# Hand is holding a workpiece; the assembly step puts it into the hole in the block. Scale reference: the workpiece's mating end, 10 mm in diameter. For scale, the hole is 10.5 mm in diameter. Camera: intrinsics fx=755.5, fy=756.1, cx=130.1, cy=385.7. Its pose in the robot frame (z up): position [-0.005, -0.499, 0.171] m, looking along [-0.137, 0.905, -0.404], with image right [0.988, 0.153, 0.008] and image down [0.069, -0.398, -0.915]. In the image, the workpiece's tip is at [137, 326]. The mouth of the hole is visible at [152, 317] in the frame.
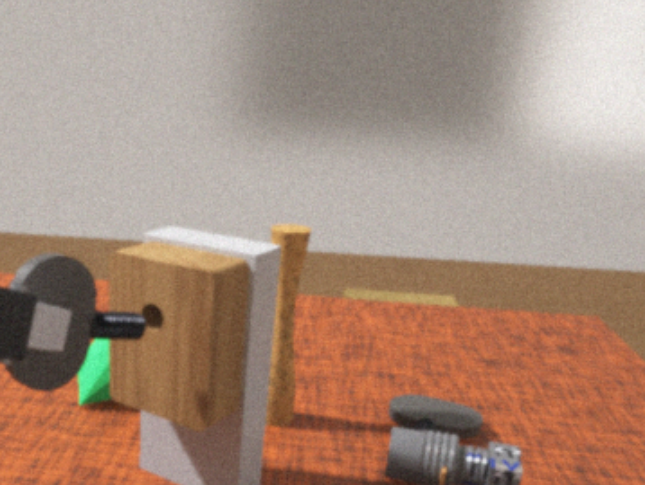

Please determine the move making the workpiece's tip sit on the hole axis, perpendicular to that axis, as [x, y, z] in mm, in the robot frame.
[-1.7, 1.0, 0.2]
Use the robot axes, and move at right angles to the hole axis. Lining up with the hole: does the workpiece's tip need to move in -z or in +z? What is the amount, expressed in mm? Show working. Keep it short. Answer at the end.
Move down in the image ≈ -1.1 mm, along [0.41, -0.25, -0.88]
Move away from the camera ≈ 1.7 mm, along [-0.75, 0.45, -0.48]
z: -1.1 × -0.88 + 1.7 × -0.48 = 0.2 mm
Answer: 0.2 mm +z
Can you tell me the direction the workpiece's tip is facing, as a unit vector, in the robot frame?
[0.65, 0.72, -0.24]
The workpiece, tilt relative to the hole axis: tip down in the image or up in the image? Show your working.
Tip at [137, 326]
20 mm back along its center line: [92, 324]
If it were straight, that would be at [99, 341]
The difference has a component of 17.8 px up in the image
At about 2.98 px/mm, that's 17.8 / 2.98 = 6.0 mm
Its tail end leans asin(6.0 / 20) = 17° that way, so its tip points down in the image
Answer: down
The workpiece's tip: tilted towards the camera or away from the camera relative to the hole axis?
towards
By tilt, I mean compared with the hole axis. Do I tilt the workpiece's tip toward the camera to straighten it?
No.
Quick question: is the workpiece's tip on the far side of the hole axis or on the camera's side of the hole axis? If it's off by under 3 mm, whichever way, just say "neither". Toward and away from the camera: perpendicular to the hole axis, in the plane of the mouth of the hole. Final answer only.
neither
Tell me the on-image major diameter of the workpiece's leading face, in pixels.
27
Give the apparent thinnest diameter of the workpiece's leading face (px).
18
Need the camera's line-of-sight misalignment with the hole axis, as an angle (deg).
42
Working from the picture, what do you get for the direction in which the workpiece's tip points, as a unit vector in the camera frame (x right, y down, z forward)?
[0.75, -0.02, 0.66]
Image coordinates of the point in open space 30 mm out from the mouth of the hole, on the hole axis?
[97, 338]
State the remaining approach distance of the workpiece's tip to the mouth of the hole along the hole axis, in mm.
11.1 mm
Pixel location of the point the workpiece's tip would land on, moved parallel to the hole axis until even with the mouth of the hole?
[156, 318]
